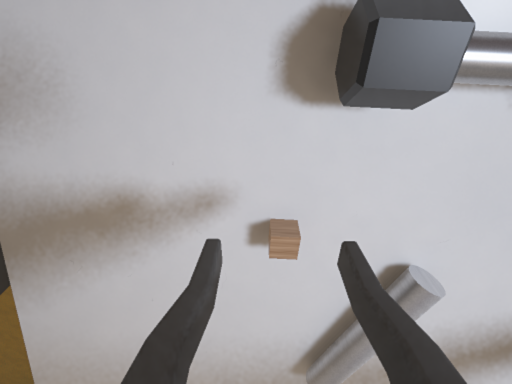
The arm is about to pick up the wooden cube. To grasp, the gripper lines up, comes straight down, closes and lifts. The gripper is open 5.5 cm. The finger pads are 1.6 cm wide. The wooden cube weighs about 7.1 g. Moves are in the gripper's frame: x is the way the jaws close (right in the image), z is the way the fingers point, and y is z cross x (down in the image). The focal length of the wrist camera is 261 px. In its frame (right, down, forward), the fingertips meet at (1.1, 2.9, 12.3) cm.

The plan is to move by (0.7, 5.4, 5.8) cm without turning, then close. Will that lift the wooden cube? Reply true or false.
false

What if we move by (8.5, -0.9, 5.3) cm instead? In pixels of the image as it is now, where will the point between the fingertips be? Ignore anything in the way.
(412, 185)

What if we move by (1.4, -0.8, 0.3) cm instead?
(311, 234)

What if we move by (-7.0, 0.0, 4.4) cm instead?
(162, 200)

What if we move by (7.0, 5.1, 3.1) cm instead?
(378, 278)
